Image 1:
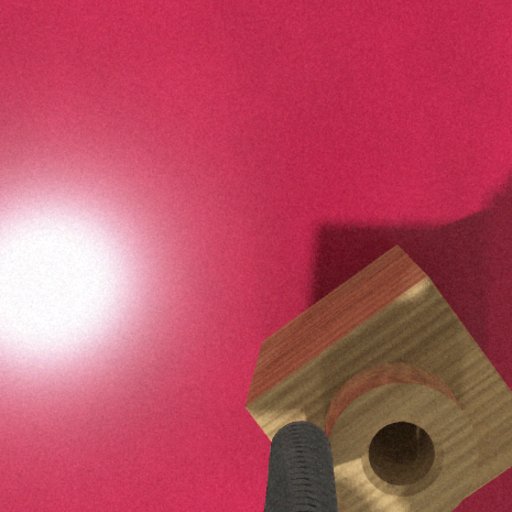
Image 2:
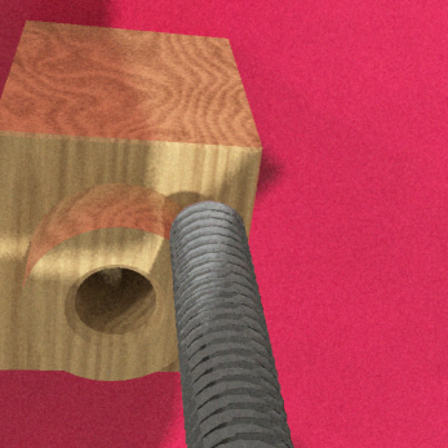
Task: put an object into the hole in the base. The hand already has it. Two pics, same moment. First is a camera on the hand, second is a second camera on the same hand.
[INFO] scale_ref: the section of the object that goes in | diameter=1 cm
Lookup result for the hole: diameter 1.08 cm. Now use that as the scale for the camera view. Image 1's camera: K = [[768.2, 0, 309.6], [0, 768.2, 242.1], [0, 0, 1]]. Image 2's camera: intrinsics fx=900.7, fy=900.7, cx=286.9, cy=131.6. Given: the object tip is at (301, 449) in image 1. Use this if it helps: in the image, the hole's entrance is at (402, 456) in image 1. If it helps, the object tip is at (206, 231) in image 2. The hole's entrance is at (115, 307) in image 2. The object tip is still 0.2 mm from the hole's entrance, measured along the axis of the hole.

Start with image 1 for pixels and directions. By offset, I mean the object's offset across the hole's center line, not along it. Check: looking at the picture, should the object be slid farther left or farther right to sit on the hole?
Farther right
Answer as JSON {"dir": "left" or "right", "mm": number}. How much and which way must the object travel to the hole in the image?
{"dir": "right", "mm": 16.0}
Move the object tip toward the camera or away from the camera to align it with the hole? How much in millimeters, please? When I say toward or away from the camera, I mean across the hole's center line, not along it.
away, 3.6 mm
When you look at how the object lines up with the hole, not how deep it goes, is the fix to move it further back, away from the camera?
Yes
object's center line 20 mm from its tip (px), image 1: (301, 503)
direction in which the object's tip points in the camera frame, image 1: [-0.01, -0.10, 1.00]
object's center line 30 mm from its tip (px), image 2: (230, 389)
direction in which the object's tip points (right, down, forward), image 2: [-0.16, -0.43, 0.89]
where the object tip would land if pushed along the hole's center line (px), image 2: (206, 230)
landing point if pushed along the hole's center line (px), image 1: (301, 448)
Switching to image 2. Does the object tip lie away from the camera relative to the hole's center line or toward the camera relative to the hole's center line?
toward
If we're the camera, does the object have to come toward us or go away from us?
away from us
